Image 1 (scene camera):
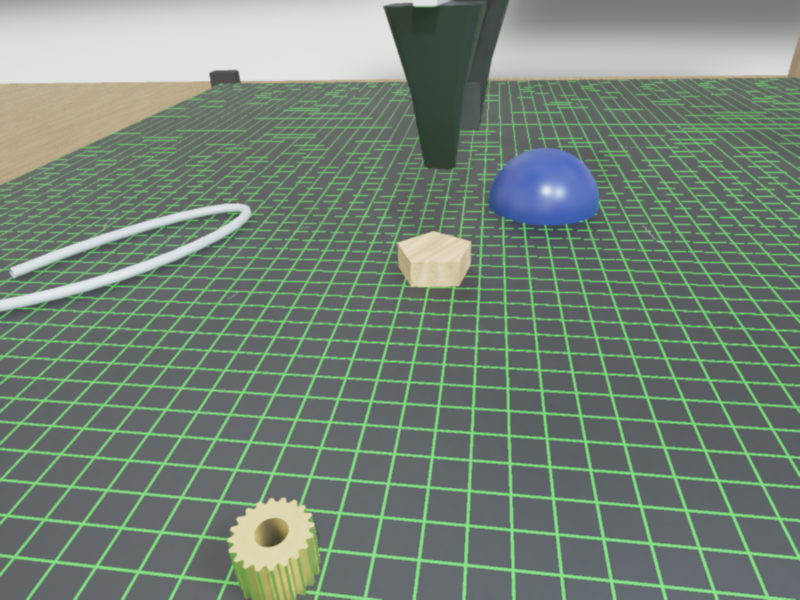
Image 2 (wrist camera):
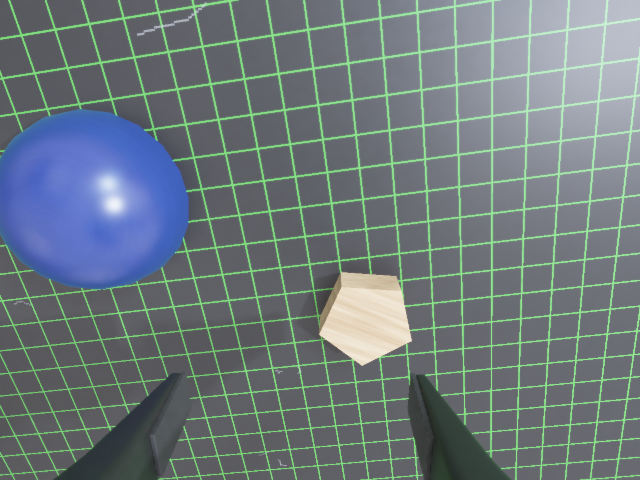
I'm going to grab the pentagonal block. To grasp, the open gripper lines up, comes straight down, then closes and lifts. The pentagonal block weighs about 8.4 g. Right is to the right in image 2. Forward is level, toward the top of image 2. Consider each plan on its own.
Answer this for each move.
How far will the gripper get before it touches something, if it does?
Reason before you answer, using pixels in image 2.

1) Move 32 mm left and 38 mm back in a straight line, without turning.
Path of the gripper's tip: (298, 390) to (207, 478)
Height above the table: 60 mm to 60 mm
Nothing is in the way.
Answer: All the way

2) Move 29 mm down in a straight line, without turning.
Path of the gripper's tip: (298, 390) to (303, 336)
Height above the table: 60 mm to 31 mm
Nothing is in the way.
Answer: All the way
